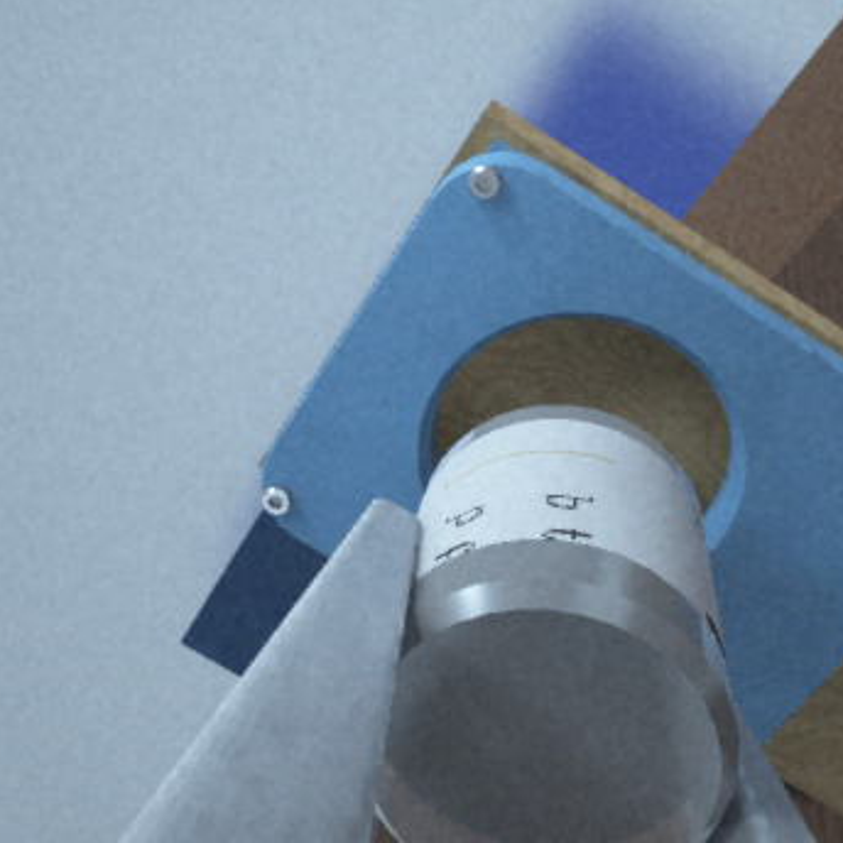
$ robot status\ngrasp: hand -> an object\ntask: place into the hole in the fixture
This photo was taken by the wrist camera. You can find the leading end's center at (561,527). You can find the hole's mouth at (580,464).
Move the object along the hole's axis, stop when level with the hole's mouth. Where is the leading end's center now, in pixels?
(566,465)
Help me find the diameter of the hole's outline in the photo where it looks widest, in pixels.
307 px
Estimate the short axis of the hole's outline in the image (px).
269 px
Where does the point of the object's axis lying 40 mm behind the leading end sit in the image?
(542,740)
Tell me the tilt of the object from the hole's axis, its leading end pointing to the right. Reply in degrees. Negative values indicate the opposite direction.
0
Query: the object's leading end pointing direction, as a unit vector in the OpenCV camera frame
[0.07, -0.26, 0.96]
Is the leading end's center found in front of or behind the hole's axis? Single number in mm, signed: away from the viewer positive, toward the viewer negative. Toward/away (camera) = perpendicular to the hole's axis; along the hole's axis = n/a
0.4
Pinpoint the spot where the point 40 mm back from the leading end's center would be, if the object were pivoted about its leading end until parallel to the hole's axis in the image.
(539,754)
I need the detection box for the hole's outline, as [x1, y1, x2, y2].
[429, 322, 735, 594]
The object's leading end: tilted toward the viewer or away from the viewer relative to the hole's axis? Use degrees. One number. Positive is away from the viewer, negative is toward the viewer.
2
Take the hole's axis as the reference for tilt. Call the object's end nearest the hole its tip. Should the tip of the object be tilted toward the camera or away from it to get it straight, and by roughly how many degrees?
Toward the camera, 2°
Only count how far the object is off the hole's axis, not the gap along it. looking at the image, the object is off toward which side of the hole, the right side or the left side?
the left side
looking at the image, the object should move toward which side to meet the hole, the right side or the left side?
the right side
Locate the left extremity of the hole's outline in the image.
(428,450)
